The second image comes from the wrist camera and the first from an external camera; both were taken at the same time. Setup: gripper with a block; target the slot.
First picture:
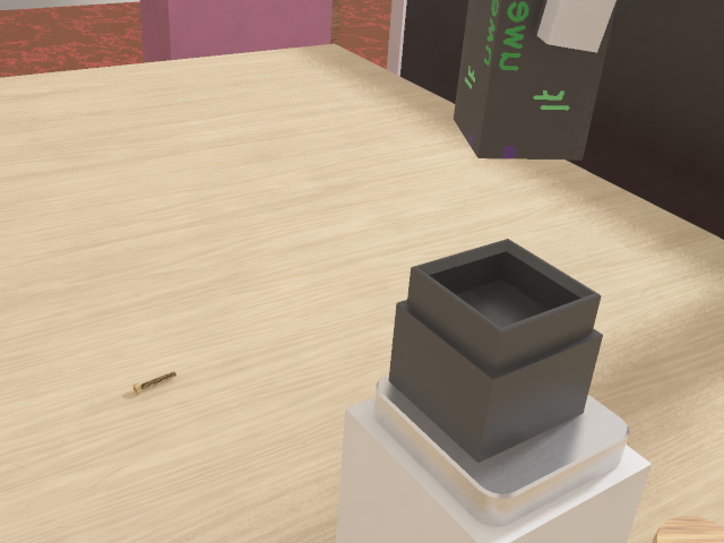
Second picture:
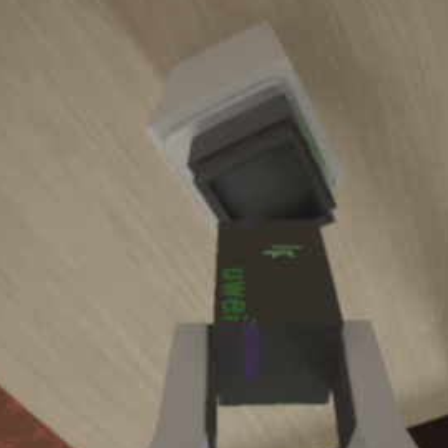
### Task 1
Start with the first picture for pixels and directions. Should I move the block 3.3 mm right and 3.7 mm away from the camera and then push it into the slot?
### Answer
No. Turn the block 27° counterclockwise, as seen from its rear end. Then make that move, and push it straight in.
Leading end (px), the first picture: (515, 139)
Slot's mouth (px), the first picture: (504, 280)
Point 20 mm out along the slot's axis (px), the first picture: (517, 210)
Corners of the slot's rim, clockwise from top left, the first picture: (428, 268), (507, 245), (583, 291), (501, 321)
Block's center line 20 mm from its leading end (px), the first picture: (529, 53)
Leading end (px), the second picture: (267, 260)
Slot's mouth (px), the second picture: (266, 202)
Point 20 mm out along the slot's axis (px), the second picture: (270, 234)
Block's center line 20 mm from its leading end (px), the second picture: (271, 312)
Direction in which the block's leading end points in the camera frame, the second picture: [0.00, -0.71, 0.70]
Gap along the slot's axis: 39.6 mm
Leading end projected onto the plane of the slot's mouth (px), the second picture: (259, 190)
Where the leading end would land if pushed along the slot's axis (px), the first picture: (490, 285)
